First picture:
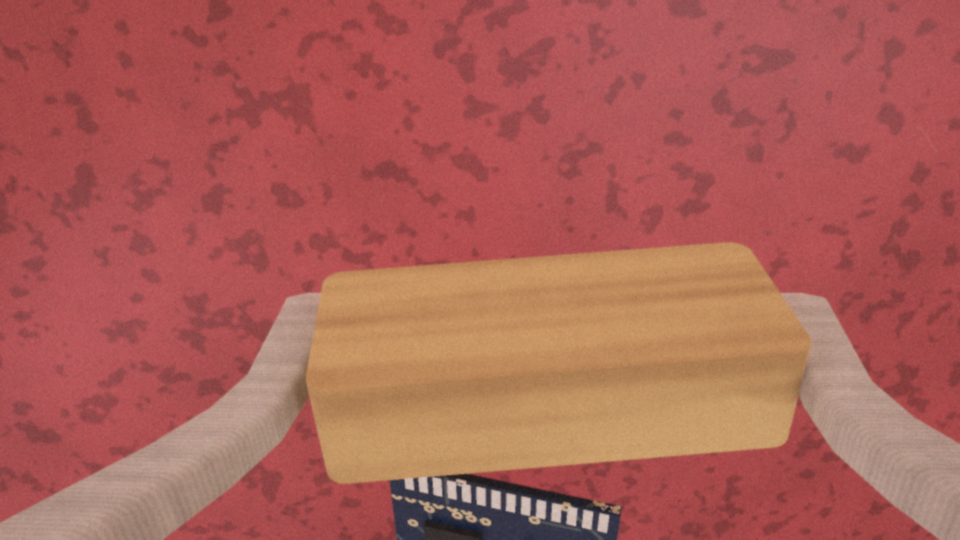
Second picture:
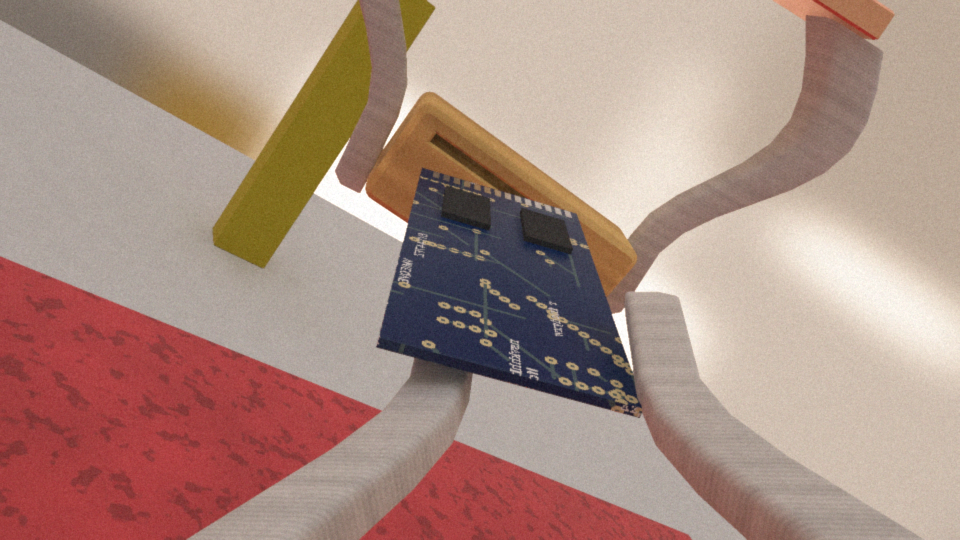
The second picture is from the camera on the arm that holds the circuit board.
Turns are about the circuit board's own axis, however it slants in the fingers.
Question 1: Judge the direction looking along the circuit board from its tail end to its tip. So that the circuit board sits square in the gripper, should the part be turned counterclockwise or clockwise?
Counterclockwise
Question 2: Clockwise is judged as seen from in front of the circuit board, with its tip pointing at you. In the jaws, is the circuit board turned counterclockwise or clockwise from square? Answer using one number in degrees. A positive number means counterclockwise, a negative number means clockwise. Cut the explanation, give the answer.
19.8
